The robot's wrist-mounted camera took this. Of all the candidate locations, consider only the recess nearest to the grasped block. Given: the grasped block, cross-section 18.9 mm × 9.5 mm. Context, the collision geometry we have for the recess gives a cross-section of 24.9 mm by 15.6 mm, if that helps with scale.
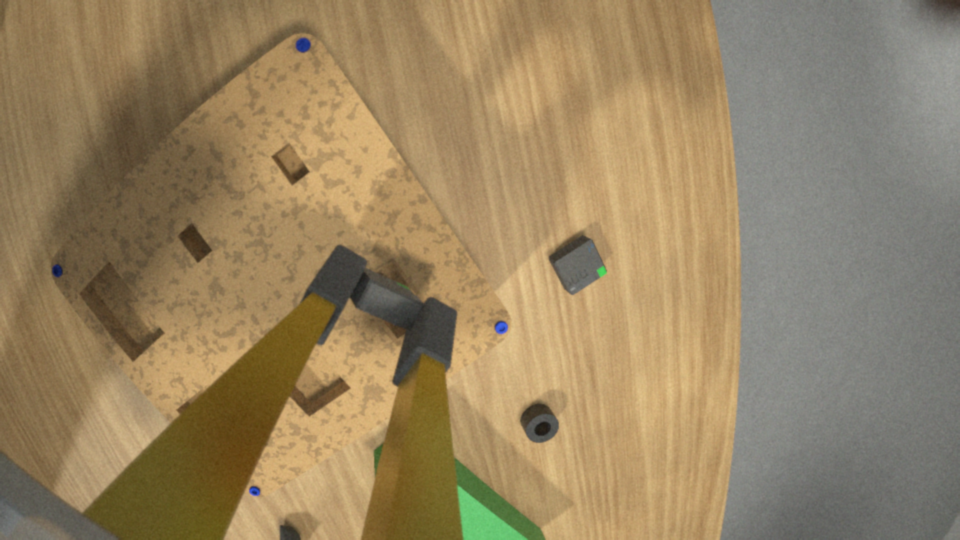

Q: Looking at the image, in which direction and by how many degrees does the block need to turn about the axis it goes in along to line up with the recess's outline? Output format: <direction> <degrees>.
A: clockwise 25
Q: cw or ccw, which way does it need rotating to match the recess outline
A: cw
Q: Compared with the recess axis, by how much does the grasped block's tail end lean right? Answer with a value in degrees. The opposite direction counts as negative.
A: +12
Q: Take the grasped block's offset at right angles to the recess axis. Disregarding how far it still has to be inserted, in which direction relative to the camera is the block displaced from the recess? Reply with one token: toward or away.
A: toward
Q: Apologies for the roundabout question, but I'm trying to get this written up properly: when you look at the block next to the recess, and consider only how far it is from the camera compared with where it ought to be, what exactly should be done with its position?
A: Move it farther from the camera
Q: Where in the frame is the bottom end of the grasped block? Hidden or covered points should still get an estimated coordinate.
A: (376, 287)
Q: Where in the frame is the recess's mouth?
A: (394, 303)
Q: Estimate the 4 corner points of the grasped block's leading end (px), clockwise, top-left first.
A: (358, 266), (403, 287), (392, 308), (347, 288)
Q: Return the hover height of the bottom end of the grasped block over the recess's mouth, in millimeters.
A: 9.5
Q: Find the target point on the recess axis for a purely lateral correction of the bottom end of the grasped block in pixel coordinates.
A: (395, 312)
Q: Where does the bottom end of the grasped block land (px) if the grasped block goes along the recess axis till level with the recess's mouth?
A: (375, 279)
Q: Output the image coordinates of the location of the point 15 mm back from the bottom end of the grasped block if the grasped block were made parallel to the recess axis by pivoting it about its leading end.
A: (376, 302)
